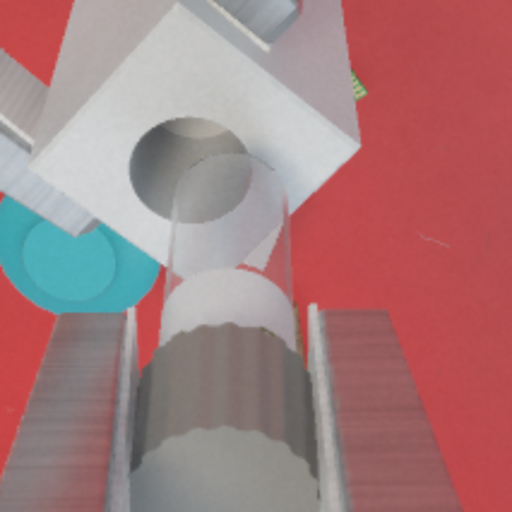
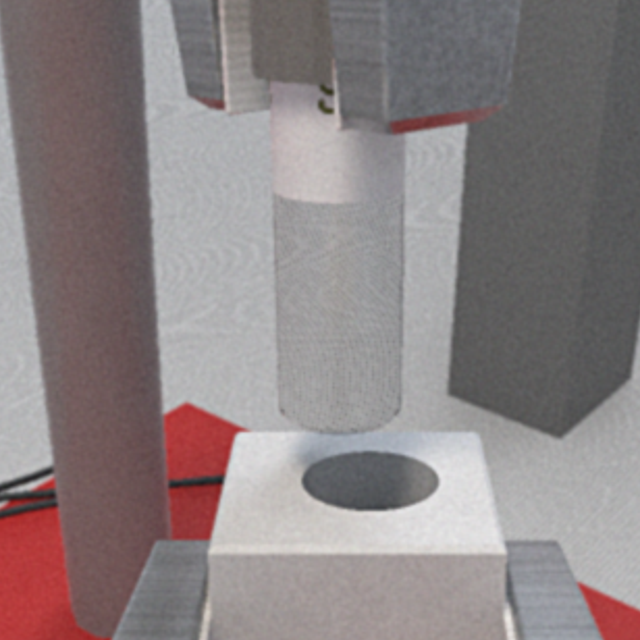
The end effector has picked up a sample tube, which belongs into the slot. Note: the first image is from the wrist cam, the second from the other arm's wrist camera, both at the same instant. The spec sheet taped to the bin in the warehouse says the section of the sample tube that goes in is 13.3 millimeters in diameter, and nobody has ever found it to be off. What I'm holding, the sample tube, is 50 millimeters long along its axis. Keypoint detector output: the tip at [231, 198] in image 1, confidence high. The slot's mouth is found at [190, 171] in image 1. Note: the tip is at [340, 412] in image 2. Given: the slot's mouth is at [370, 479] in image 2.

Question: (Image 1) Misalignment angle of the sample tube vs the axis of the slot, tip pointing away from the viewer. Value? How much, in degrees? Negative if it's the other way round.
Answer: 0
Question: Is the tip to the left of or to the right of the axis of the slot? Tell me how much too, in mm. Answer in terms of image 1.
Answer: Right, 5 mm
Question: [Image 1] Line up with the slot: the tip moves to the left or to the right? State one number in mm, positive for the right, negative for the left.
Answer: -5
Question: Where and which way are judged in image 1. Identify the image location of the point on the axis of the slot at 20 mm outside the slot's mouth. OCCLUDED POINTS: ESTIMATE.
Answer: [182, 264]
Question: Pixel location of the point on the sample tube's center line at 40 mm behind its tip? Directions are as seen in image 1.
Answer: [225, 425]
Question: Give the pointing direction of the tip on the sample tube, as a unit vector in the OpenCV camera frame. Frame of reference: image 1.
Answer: [0.02, -0.49, 0.87]
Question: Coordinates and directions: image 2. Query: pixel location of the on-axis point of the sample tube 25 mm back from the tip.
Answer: [338, 182]
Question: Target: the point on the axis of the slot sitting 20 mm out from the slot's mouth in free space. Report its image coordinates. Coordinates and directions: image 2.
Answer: [371, 300]
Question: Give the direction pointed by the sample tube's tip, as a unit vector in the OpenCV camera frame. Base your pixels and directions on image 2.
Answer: [0.00, 0.93, 0.37]
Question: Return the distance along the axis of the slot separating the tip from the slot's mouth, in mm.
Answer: 6 mm
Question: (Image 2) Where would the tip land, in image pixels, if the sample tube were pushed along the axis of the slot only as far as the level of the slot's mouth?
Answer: [340, 464]
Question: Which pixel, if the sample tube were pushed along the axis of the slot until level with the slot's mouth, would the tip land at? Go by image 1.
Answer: [231, 171]
